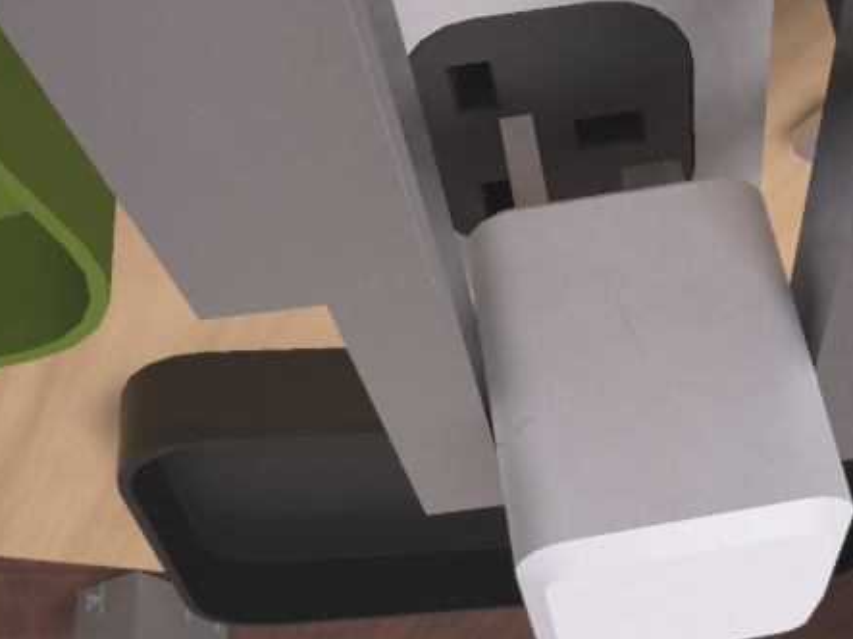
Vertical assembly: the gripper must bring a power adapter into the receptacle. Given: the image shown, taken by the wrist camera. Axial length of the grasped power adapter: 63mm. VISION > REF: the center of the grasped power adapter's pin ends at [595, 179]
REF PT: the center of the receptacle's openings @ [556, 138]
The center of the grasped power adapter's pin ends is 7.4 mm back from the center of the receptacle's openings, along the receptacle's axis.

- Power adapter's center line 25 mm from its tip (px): [628, 331]
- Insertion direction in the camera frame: [-0.14, -0.90, 0.40]
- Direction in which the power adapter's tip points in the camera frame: [-0.19, -0.90, 0.40]
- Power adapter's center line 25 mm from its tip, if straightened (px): [619, 332]
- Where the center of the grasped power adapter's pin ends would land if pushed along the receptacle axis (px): [589, 137]

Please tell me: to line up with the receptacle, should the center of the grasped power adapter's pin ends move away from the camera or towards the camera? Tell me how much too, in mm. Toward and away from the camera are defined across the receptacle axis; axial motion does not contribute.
0.8 mm towards

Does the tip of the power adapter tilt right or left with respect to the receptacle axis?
Left

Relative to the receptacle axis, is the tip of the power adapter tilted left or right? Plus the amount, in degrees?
3 degrees left

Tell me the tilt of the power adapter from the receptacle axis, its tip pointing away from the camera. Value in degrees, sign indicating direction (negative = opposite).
0

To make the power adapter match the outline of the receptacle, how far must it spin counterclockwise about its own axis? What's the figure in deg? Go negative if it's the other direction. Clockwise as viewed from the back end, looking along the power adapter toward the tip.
+2

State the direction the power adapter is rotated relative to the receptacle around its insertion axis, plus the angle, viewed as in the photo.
clockwise, 2°
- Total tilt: 3 degrees
